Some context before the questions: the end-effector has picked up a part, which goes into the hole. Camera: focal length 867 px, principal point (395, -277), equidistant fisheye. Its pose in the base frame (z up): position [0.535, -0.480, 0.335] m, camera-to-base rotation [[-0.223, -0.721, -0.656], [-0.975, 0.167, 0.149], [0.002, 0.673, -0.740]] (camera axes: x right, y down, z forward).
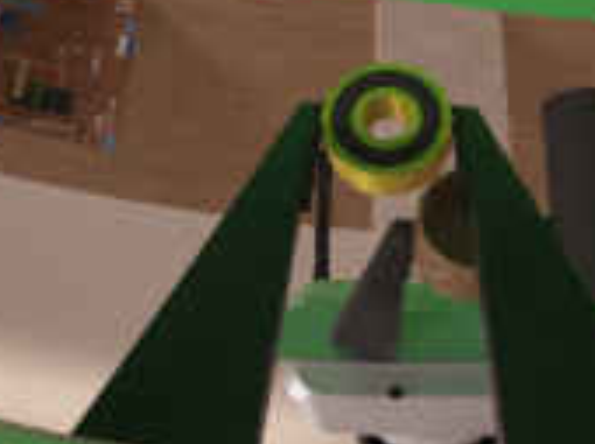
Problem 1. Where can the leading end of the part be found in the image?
(389, 139)

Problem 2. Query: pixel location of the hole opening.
(478, 215)

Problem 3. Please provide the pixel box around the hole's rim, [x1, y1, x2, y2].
[422, 168, 533, 265]

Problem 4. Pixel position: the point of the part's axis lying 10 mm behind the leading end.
(386, 119)

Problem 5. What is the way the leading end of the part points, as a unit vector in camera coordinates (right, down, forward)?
[0.05, 0.78, 0.62]

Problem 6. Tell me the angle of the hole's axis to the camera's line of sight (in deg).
25°

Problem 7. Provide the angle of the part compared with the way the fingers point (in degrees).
55°

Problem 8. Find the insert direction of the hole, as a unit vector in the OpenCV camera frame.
[-0.02, 0.83, 0.55]

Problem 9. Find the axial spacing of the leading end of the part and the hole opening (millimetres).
31 mm

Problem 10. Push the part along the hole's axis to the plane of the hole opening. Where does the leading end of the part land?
(387, 200)

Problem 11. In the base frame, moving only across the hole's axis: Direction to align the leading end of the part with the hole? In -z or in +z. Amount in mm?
+z, 5 mm

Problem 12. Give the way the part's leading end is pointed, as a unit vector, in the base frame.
[-0.98, 0.17, 0.07]

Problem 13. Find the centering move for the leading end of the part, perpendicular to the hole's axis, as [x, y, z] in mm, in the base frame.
[-4.4, -20.6, 4.5]

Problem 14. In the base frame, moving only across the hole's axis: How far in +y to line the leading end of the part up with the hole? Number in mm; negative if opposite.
-21
